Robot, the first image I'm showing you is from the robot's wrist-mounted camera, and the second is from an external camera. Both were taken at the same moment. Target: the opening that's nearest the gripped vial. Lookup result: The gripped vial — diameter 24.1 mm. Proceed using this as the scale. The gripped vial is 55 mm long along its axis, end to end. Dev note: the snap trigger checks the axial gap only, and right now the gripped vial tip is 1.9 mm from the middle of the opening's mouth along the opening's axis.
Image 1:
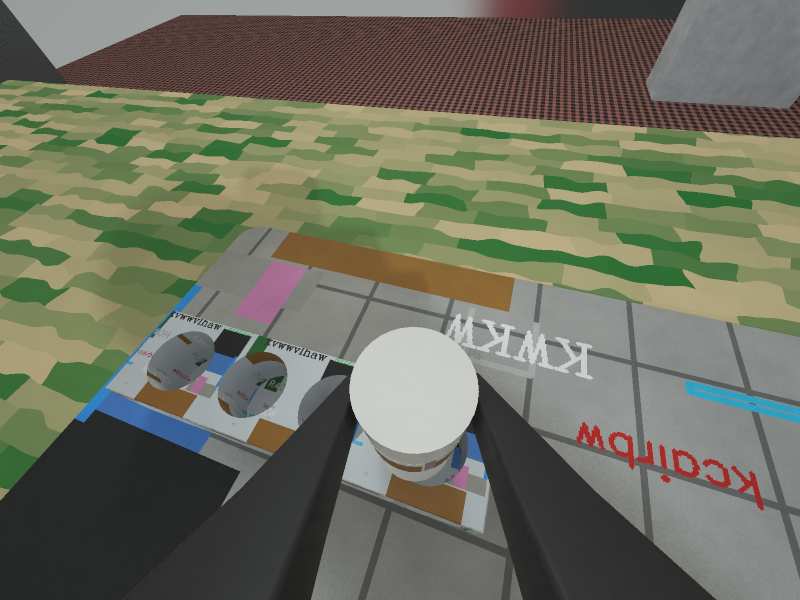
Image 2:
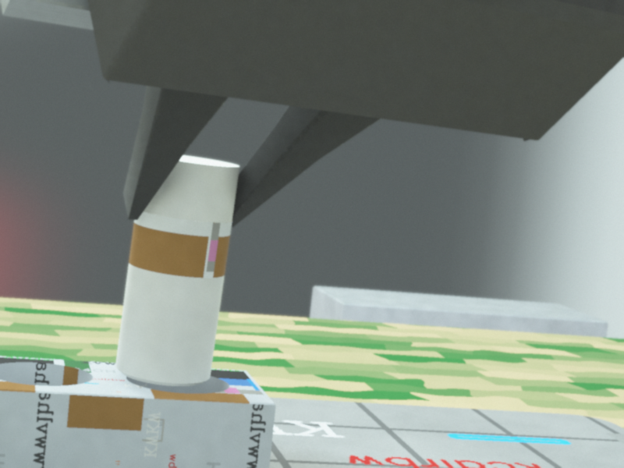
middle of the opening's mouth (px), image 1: (428, 440)
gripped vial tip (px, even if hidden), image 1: (414, 440)
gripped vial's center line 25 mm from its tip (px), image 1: (413, 422)
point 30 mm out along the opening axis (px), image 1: (429, 413)
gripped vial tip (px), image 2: (162, 374)
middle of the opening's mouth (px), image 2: (178, 381)
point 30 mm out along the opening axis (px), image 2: (189, 266)
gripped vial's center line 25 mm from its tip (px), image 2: (175, 278)
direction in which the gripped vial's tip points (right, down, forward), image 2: [-0.14, 0.98, 0.11]
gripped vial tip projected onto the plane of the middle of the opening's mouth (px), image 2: (161, 381)
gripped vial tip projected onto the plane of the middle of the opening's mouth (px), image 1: (414, 441)

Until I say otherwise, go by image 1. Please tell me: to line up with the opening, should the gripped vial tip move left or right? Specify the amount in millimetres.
right, 4.6 mm

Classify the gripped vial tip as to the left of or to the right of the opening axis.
left

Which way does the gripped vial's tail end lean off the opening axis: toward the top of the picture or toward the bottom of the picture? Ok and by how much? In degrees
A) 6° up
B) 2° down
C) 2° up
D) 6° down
B

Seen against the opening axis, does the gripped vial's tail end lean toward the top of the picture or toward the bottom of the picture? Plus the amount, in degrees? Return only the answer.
down, 2°

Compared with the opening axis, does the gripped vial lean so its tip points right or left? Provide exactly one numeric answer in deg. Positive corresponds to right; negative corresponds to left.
-1

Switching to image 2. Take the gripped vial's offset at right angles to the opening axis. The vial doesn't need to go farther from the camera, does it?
Yes, it does.

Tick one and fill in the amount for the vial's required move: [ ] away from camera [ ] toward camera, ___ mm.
Away from camera, 2.2 mm
